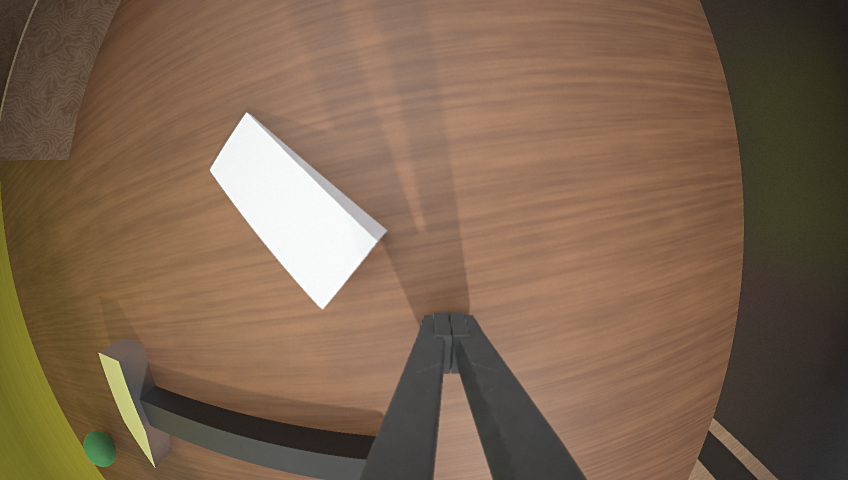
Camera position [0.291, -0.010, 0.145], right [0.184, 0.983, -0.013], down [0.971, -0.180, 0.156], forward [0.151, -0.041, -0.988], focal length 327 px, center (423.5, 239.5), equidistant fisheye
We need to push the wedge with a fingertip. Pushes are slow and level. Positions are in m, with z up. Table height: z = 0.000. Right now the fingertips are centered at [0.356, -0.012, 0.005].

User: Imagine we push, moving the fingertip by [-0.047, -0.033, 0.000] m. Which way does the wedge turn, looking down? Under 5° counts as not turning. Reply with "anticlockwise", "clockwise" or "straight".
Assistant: straight
